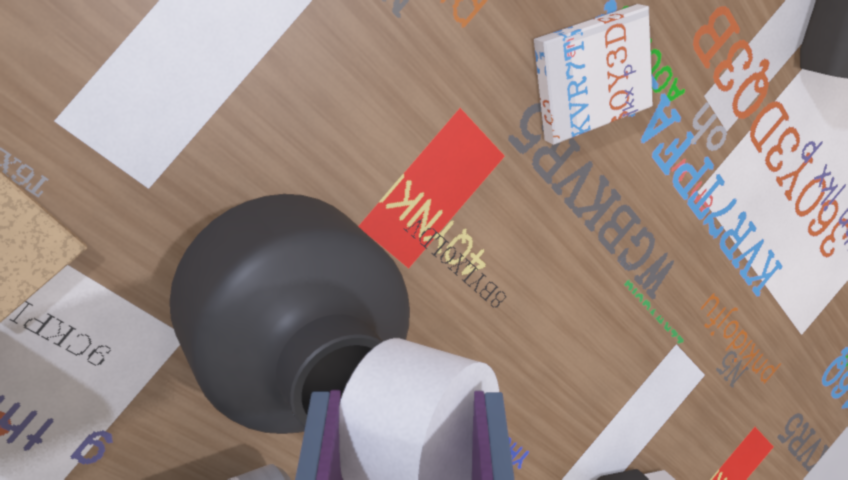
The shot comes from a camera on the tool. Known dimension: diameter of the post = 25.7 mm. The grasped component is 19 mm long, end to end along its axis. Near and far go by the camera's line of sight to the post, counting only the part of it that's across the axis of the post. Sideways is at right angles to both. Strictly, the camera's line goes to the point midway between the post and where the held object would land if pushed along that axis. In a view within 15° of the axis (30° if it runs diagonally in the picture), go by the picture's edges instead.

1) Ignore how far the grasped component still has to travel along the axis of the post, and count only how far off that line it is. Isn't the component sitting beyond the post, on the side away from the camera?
No

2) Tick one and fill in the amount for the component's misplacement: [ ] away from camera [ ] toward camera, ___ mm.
Toward camera, 5.2 mm

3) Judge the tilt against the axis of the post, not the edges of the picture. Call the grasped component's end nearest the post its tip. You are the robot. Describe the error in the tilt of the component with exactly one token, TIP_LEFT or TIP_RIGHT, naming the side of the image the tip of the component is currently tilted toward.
TIP_LEFT

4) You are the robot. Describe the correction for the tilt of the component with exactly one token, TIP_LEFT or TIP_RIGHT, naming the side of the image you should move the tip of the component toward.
TIP_RIGHT
